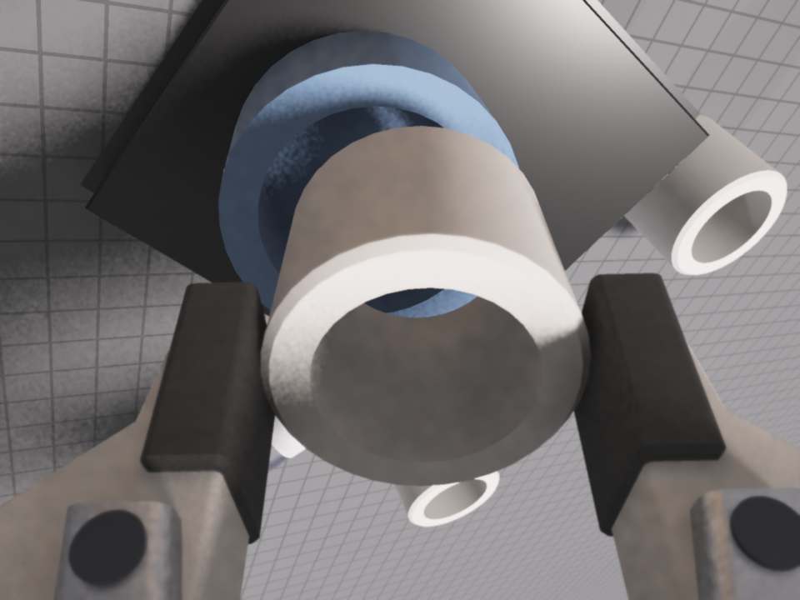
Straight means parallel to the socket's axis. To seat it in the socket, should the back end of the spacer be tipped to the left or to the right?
right

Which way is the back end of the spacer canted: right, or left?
It's canted left.

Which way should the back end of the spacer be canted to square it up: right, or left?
It should be canted right.

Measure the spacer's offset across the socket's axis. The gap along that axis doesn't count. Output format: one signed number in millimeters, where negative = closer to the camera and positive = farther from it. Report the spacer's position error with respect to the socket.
-0.7

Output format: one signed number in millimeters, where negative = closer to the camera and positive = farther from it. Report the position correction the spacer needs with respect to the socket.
0.7

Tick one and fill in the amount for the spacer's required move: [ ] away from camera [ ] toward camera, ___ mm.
Away from camera, 0.7 mm

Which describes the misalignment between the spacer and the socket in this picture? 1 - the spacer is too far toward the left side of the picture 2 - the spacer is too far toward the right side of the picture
2
